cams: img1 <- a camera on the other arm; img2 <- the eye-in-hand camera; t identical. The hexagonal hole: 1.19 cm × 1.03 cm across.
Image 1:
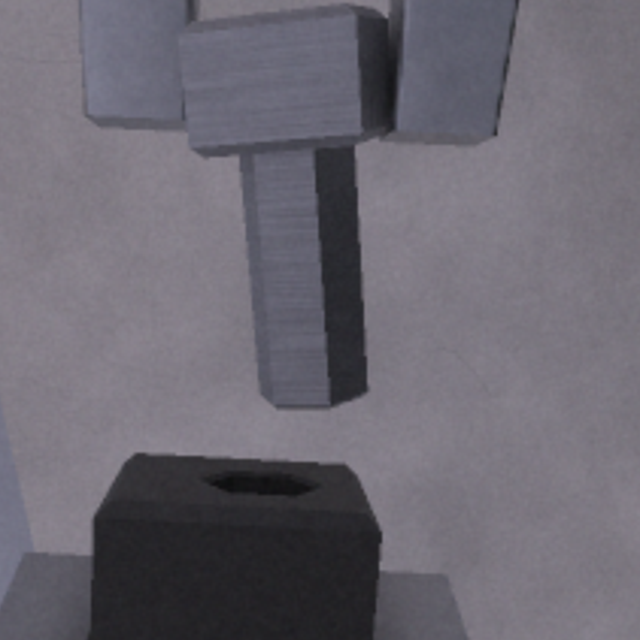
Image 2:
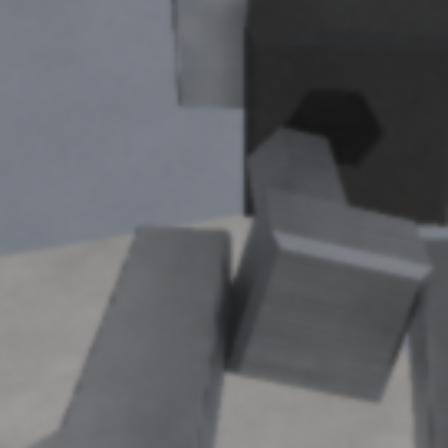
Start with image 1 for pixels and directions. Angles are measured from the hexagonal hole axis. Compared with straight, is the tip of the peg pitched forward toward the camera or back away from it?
The tip is pitched back away from the camera.
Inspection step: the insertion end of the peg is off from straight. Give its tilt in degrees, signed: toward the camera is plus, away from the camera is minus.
-7°
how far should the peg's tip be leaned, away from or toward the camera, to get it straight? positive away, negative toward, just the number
-7°
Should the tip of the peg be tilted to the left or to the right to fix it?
The tip should be tilted to the left.
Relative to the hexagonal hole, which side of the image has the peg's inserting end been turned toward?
Right
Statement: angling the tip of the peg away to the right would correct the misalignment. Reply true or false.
false
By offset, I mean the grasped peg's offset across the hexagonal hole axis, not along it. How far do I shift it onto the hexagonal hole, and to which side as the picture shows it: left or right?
4.6 mm to the left
